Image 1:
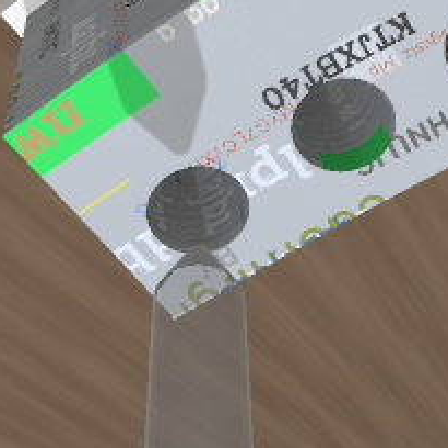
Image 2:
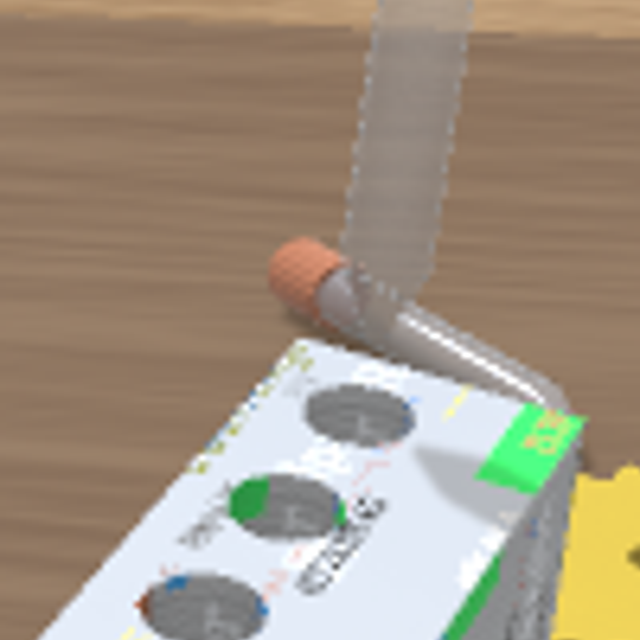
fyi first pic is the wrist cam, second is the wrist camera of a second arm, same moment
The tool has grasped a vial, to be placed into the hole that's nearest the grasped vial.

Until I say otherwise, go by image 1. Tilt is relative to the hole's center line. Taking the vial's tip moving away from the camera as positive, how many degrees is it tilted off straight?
-3°
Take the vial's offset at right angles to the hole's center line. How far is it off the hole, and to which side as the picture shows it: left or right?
0.8 mm to the left
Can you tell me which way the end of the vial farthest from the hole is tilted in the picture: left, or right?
Left
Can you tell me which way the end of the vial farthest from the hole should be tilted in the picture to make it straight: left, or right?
Right
